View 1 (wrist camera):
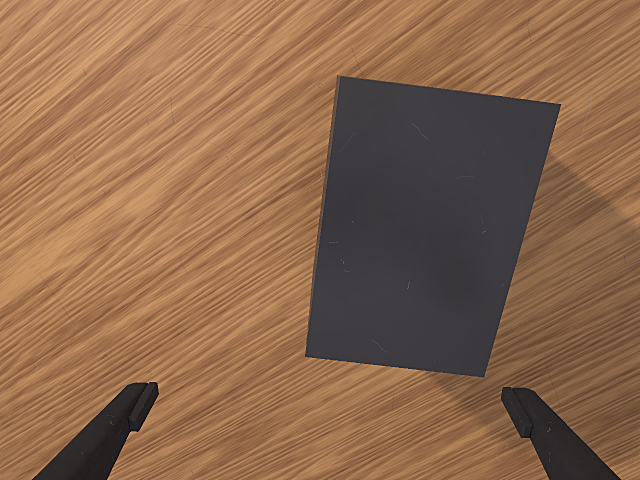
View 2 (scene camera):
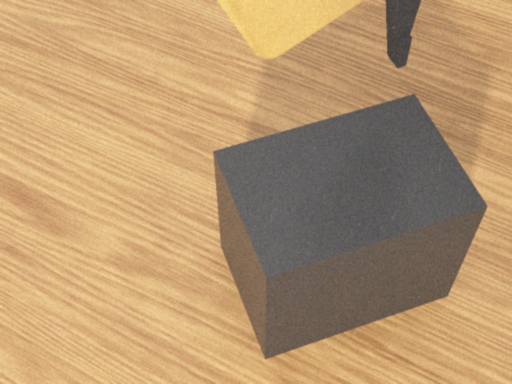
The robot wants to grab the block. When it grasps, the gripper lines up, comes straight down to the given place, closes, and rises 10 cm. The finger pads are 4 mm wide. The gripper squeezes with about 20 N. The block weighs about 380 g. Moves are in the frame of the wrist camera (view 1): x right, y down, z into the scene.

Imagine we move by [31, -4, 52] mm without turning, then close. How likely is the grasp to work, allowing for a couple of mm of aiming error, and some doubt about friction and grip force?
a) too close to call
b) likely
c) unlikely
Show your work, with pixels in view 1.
Open fingertips: [284, 335] and [530, 338]
Their height above the table: 52 mm
Way in: clear.
The fingers overlap it by 23 mm from their tips.
They only catch its edge, so the first finger pushes it aside.
Answer: c

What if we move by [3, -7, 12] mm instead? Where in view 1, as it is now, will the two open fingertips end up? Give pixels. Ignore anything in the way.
[181, 351] and [494, 355]

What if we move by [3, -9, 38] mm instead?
[202, 329] and [467, 332]

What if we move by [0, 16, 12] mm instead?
[172, 427] and [485, 432]
